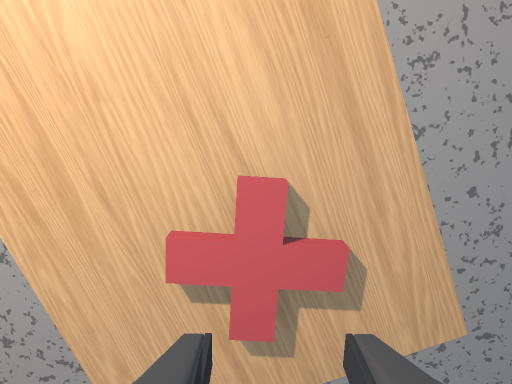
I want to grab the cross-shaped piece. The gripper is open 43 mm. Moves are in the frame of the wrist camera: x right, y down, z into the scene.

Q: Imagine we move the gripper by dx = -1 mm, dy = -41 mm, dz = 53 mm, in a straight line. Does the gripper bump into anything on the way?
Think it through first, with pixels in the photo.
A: Path of the gripper's tip: [278, 349] to [268, 213]
Height above the table: 100 mm to 39 mm
Nothing is in the way.
Answer: No.
